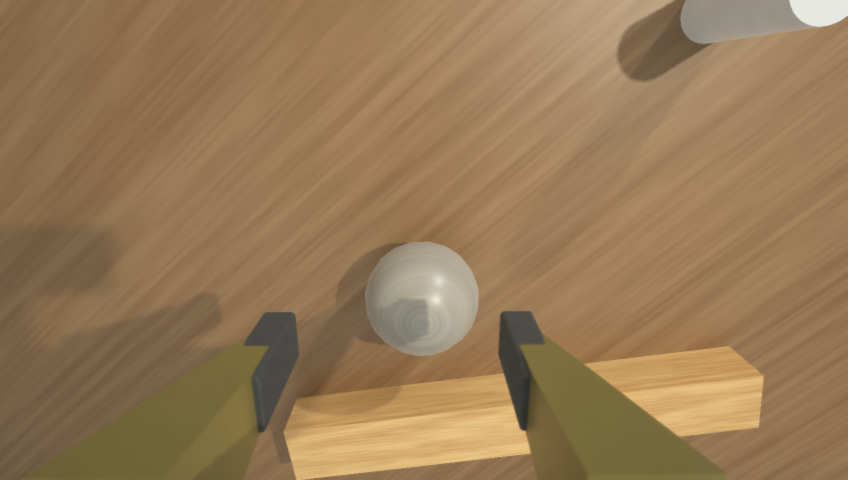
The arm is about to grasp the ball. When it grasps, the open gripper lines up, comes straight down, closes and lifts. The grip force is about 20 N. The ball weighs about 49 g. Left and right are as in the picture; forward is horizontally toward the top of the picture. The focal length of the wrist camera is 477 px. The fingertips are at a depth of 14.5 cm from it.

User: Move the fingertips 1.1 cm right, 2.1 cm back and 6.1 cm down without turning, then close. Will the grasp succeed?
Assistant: No

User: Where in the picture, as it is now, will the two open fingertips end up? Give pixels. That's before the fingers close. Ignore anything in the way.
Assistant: (360, 308) and (498, 307)

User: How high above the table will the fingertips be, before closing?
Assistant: 4.6 cm

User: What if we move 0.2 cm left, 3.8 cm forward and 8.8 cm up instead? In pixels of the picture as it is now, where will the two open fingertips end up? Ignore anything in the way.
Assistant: (36, 435) and (628, 431)
